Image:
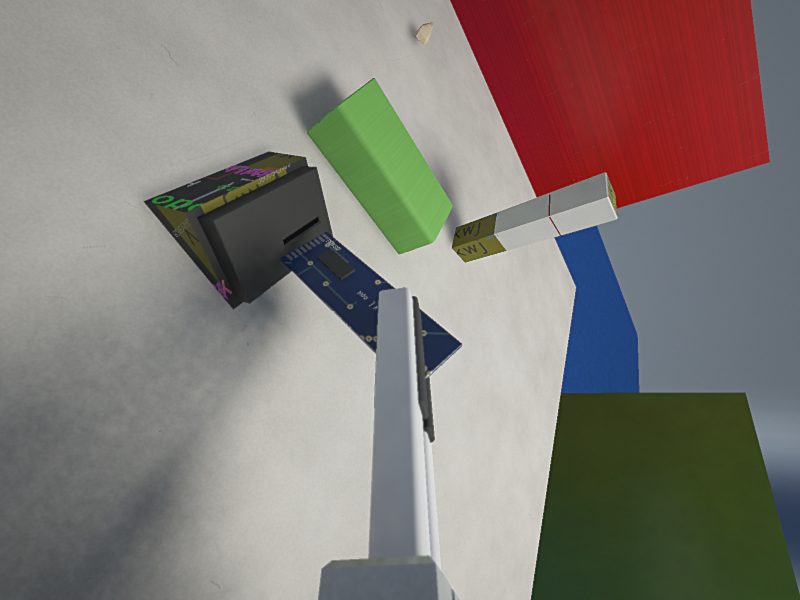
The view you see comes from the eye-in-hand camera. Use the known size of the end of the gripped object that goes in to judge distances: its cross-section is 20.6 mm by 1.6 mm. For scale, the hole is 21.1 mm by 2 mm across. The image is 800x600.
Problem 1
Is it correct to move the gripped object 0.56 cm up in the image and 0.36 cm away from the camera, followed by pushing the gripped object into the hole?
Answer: No. Tilt the gripped object's rear end 23 deg up in the image and 8 deg away from the camera, pivoting on its tip. Turn it 9 deg clockwise, as seen from its rear end. Then make that move, and push it straight in.
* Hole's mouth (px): (303, 230)
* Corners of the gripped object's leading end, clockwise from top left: (279, 257), (326, 231), (327, 234), (281, 260)
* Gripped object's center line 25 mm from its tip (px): (345, 282)
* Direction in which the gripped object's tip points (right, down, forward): [-0.68, -0.58, 0.45]
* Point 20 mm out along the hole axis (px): (345, 237)
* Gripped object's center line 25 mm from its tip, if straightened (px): (359, 256)
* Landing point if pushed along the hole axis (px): (294, 243)
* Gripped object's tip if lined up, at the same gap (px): (312, 231)
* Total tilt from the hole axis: 24 deg
